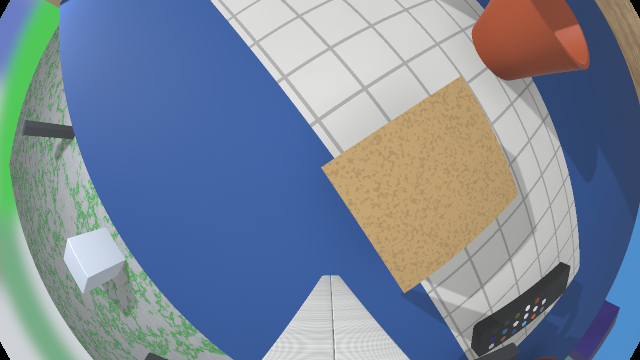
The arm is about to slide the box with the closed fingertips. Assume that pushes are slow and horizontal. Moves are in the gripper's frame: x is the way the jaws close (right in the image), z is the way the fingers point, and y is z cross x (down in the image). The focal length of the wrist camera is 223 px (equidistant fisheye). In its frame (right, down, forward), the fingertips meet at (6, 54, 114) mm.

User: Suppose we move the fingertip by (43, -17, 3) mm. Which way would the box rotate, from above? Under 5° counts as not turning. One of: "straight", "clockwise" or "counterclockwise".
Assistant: counterclockwise

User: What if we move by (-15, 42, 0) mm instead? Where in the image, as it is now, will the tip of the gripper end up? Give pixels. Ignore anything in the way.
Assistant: (307, 325)
